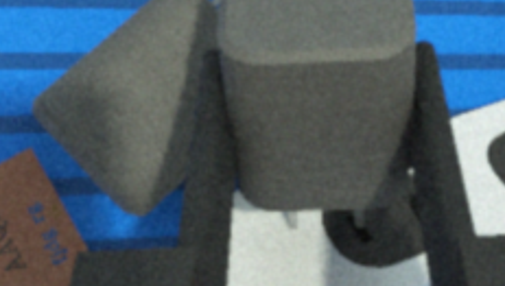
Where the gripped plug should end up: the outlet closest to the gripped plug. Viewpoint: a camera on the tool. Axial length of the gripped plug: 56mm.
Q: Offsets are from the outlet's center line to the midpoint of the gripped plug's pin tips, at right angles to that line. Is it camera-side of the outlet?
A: Yes.
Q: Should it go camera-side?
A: No.
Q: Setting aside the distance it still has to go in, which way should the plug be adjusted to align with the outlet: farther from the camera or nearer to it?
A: Farther
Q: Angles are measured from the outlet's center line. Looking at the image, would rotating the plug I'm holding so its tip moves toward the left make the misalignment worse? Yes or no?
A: No
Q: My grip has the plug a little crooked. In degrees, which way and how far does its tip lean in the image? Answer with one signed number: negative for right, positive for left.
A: -4°
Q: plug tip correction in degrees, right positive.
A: -4
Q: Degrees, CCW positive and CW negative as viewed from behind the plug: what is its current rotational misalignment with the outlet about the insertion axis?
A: -24°
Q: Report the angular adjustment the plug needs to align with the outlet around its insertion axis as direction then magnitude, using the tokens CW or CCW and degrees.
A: CCW 24
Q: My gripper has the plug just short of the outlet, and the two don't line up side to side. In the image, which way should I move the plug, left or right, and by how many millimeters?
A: Right, 12.0 mm
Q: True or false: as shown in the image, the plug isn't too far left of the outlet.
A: False
